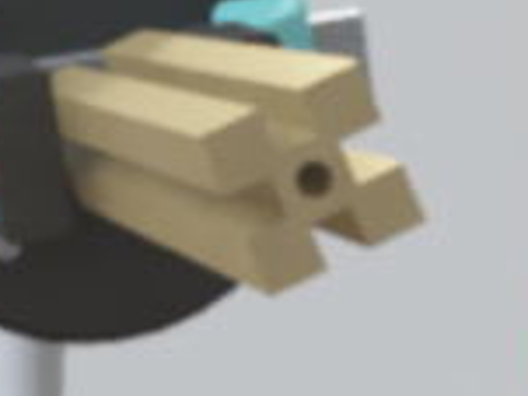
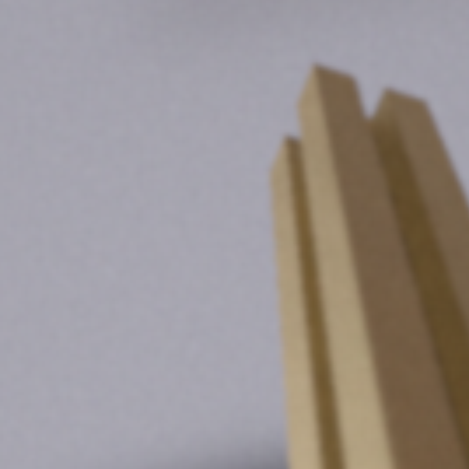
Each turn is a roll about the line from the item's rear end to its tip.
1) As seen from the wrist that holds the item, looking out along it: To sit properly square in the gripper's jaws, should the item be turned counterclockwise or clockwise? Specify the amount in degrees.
Counterclockwise, 16°

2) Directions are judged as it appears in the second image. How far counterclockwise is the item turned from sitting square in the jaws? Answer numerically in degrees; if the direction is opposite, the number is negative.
-16
